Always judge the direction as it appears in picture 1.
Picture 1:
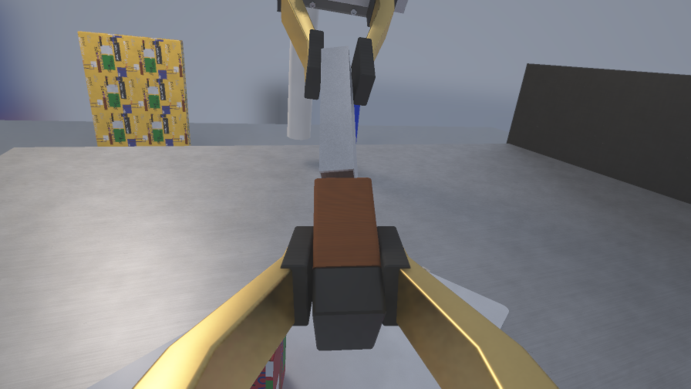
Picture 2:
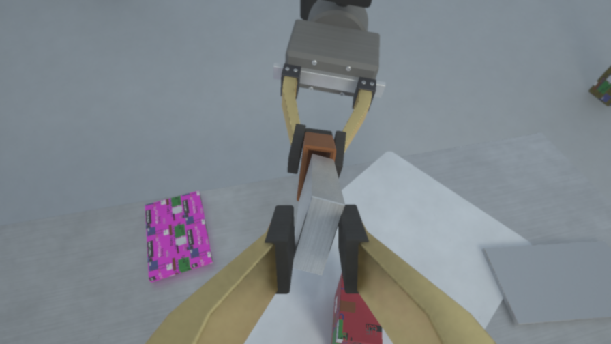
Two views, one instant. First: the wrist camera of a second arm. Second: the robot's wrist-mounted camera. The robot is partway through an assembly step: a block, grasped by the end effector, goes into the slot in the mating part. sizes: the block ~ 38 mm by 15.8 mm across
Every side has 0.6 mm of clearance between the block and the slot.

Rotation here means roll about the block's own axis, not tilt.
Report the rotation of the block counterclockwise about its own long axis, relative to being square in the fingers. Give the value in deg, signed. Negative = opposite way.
17
